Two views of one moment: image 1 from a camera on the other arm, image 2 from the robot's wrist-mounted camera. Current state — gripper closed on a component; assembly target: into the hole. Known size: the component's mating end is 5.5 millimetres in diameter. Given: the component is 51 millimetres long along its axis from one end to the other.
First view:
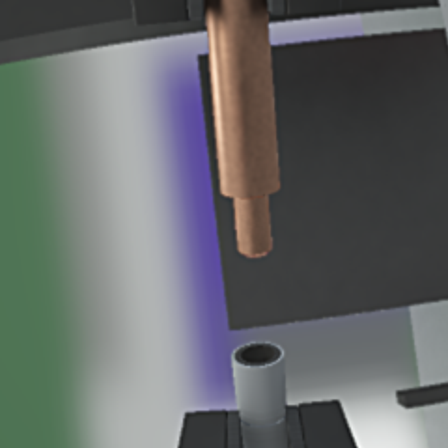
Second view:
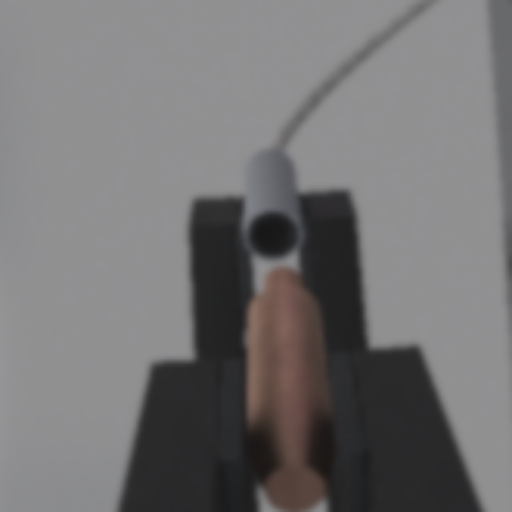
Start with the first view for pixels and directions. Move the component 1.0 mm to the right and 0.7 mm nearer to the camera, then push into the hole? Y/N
No. That move goes the wrong way. Move the component 1.0 mm to the left and 0.7 mm nearer to the camera. Then slide it straight in.
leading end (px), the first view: (255, 252)
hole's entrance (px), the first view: (257, 354)
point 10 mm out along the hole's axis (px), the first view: (253, 302)
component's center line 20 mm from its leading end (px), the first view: (246, 133)
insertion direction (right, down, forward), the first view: [0.06, 0.95, 0.30]
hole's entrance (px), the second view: (273, 235)
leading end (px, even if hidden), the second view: (282, 281)
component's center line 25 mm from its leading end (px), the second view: (287, 367)
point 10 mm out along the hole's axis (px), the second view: (274, 261)
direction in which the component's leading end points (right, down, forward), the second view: [-0.06, -0.22, 0.97]
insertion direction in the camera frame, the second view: [-0.06, -0.22, 0.97]
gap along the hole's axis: 18.7 mm
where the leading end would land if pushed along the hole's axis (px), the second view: (279, 230)
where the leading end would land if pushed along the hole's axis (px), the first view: (263, 351)
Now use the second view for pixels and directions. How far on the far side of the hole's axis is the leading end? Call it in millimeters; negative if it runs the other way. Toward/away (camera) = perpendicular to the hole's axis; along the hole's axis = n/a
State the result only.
-0.7
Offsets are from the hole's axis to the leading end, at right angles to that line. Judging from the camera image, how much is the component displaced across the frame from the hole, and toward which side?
1.0 mm toward the right
